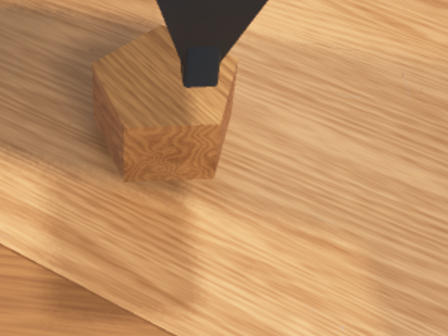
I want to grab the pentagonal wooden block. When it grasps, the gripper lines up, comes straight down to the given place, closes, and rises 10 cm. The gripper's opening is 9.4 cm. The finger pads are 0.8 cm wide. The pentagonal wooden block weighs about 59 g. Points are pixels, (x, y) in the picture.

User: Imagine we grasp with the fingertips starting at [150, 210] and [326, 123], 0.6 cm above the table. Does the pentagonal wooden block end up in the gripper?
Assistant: No.
